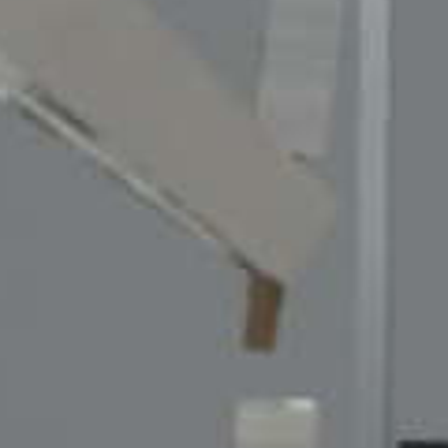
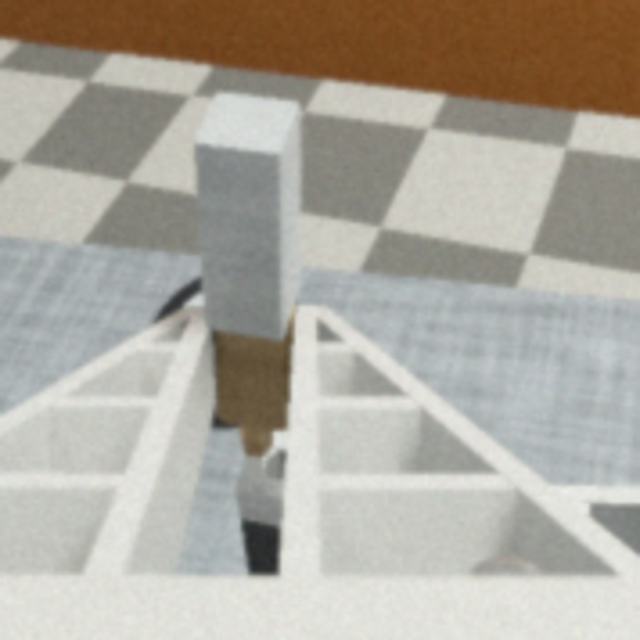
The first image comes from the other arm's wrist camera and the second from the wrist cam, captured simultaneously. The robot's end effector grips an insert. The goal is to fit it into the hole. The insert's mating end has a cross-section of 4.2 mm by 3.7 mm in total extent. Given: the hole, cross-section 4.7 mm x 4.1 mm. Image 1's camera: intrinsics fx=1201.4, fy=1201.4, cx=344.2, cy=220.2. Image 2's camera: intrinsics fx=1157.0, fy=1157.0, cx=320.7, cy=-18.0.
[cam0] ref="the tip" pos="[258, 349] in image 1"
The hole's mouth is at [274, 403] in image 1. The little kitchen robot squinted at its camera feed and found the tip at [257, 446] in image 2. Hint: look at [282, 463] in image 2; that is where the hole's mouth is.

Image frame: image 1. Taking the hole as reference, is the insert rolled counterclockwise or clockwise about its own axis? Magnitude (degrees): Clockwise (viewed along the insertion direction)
Counterclockwise, 2°
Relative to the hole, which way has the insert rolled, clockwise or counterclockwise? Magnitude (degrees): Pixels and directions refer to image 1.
Counterclockwise, 2°
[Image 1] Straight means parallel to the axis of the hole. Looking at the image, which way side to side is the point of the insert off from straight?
Left
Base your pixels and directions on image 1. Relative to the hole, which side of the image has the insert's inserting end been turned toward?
Left
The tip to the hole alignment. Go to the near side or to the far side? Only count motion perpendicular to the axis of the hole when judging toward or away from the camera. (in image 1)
Near side
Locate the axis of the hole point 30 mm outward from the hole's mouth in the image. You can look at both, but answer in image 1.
[279, 147]
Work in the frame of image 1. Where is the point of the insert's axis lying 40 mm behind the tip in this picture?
[302, 17]
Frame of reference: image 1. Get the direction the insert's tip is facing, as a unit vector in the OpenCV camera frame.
[-0.13, 0.99, -0.02]
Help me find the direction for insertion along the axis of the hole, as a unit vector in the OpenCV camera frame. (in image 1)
[-0.02, 1.00, -0.03]
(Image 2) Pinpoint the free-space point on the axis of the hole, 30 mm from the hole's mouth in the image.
[266, 309]
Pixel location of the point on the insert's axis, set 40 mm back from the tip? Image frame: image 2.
[249, 191]
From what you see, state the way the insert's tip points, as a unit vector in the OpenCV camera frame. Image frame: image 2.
[-0.01, 0.87, 0.49]
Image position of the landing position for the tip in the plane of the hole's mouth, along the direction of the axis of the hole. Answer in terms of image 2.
[260, 474]
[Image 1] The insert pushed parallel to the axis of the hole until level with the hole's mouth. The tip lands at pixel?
[257, 401]
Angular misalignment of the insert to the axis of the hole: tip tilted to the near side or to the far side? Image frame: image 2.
Near side
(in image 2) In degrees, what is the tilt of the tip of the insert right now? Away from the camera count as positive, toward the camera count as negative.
-5°
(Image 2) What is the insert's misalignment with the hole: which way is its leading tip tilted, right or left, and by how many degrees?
Left, 4 degrees
